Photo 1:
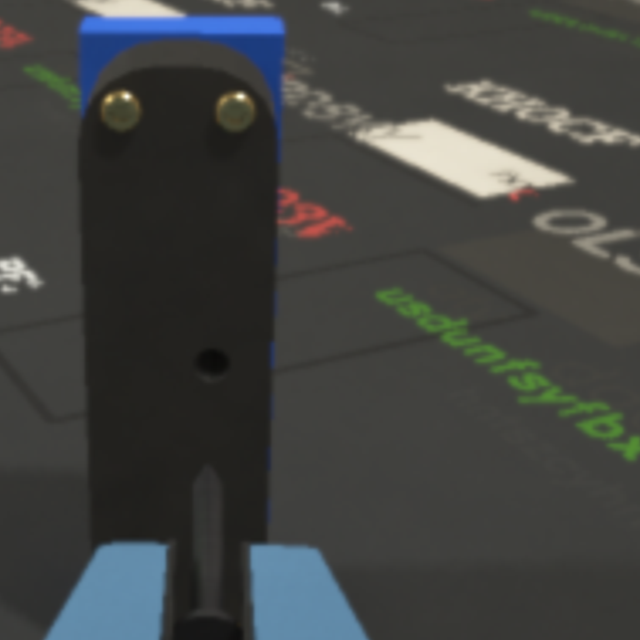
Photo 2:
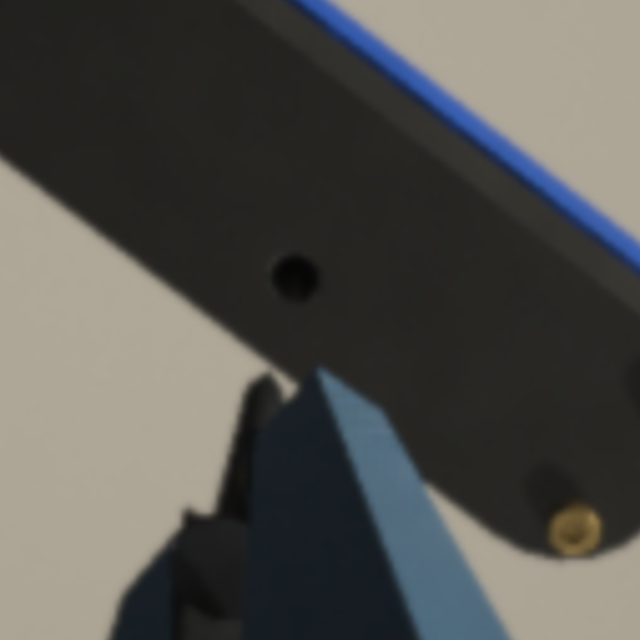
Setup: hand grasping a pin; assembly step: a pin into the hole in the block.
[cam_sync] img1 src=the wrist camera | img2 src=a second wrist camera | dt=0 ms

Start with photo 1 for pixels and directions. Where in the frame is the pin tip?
(207, 465)
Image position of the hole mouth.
(212, 364)
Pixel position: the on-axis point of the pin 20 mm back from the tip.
(207, 565)
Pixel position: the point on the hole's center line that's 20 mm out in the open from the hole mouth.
(211, 439)
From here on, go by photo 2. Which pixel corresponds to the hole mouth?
(293, 277)
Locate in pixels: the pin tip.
(269, 373)
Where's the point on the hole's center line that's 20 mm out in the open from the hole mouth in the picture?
(275, 356)
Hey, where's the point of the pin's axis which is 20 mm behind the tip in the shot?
(244, 481)
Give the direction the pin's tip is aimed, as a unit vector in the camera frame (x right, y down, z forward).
[0.11, -0.25, 0.96]
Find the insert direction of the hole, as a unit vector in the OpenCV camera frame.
[0.11, -0.25, 0.96]
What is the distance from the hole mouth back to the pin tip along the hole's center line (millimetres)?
25.3
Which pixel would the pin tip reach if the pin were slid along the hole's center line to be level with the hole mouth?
(293, 272)
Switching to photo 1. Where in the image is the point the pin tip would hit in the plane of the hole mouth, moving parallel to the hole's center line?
(209, 367)
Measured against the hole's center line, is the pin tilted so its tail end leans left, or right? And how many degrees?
0 deg
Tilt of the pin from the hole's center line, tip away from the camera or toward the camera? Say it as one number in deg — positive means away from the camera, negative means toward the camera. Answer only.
0
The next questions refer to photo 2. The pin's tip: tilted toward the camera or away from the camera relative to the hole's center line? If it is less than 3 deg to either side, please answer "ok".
ok
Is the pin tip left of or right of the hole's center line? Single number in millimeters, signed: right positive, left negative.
-0.1
